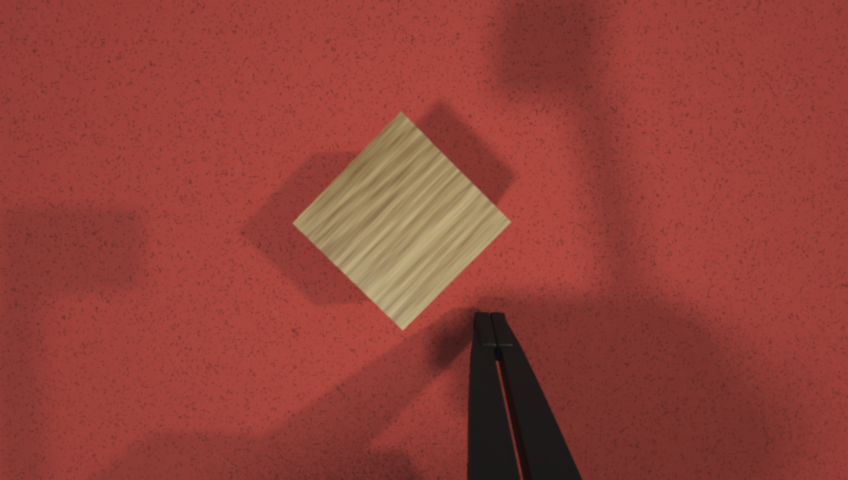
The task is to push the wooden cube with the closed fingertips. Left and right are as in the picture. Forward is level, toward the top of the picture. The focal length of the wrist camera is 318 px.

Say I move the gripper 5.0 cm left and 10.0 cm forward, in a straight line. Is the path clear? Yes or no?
No

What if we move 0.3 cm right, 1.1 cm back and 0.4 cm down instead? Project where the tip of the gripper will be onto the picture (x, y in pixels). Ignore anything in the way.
(493, 342)

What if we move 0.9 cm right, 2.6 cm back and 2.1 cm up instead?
(522, 406)

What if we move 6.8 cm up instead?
(553, 412)
